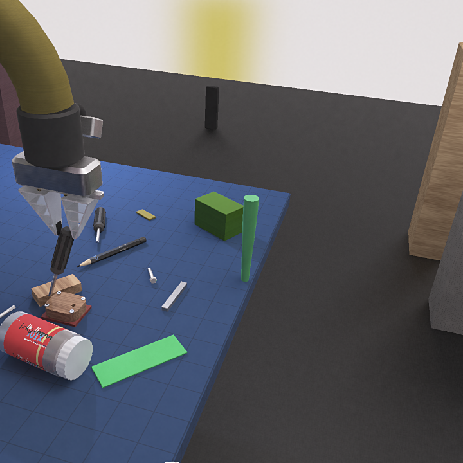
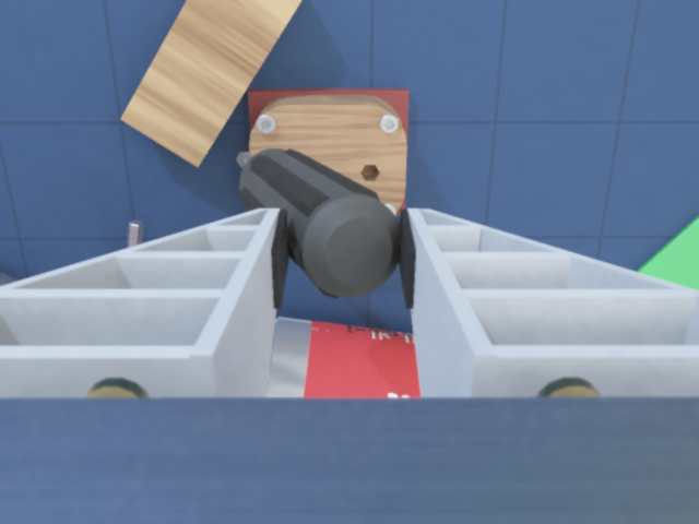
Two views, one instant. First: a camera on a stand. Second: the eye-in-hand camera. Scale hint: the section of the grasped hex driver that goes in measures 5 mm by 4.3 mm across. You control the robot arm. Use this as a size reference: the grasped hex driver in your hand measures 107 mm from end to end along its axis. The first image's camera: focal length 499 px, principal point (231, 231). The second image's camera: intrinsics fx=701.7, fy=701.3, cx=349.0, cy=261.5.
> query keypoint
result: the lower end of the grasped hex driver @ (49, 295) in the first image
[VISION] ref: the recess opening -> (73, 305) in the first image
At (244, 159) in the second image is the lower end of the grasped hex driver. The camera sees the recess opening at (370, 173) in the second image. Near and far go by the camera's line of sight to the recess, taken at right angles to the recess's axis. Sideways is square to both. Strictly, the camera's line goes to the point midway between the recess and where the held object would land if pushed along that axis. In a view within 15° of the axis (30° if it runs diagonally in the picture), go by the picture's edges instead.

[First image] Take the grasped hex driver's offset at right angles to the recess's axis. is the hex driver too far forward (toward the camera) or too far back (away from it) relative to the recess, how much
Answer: too far back, 27 mm

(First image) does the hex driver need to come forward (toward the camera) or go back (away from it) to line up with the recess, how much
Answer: forward, 27 mm

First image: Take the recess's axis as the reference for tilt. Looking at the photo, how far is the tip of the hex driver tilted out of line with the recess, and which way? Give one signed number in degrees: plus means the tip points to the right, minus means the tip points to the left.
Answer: -19°

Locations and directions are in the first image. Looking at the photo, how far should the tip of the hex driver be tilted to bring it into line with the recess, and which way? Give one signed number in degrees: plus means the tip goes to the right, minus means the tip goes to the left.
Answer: 19°
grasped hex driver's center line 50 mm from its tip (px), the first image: (58, 265)
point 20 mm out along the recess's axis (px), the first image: (71, 293)
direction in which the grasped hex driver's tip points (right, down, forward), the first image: [-0.37, 0.82, 0.43]
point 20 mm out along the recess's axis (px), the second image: (372, 194)
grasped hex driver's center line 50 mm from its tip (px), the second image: (280, 188)
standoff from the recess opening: 2 mm
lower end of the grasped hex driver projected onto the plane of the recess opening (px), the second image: (245, 157)
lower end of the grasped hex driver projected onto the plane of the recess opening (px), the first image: (50, 296)

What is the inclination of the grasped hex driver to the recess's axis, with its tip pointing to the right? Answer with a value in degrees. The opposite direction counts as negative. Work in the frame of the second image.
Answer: -16

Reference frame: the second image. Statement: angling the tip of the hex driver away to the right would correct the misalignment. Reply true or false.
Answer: true
